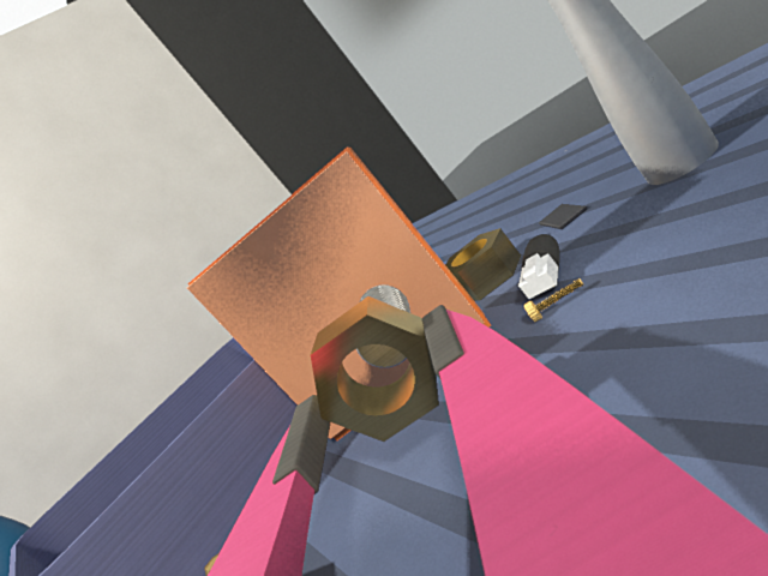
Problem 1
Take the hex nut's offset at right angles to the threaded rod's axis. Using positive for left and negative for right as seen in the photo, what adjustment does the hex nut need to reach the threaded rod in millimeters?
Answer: -2.6 mm
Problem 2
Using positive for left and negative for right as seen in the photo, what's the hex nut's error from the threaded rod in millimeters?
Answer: +2.6 mm
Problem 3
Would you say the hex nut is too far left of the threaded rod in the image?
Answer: Yes
